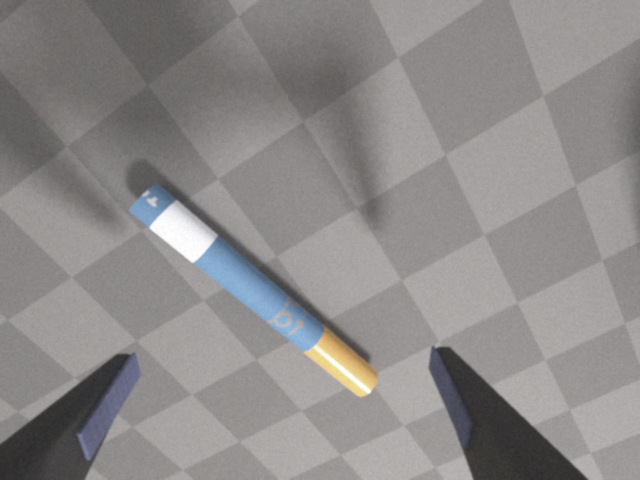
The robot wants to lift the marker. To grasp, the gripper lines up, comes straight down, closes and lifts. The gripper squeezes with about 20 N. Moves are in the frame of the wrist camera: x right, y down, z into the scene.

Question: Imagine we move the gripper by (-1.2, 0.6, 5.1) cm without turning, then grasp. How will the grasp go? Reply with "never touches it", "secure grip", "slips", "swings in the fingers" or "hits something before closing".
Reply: secure grip

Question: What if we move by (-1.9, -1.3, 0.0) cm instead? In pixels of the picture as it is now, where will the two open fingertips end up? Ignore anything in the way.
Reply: (85, 328) and (377, 322)

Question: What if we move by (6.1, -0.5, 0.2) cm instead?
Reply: (311, 348) and (594, 342)

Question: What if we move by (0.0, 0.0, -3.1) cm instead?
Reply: (82, 402) and (464, 393)

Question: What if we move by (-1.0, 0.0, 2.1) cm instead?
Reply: (139, 346) and (389, 340)
